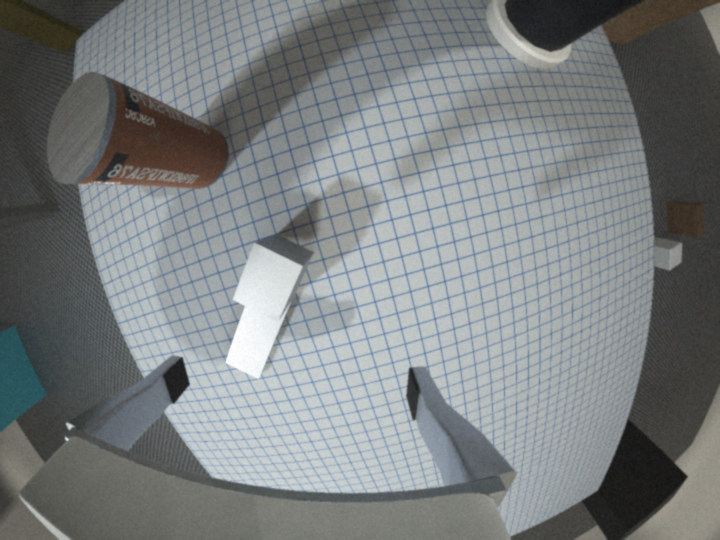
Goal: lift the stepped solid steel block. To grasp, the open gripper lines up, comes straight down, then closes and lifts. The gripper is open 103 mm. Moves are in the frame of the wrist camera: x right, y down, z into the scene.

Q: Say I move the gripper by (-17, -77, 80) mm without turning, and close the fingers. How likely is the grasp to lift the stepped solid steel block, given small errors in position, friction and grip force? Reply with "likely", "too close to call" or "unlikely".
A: unlikely

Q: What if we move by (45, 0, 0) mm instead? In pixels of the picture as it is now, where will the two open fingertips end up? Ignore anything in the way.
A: (273, 381) and (500, 374)

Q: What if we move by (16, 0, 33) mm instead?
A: (241, 355) and (426, 358)

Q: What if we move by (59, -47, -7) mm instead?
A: (299, 271) and (540, 272)

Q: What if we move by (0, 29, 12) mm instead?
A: (205, 413) and (400, 425)
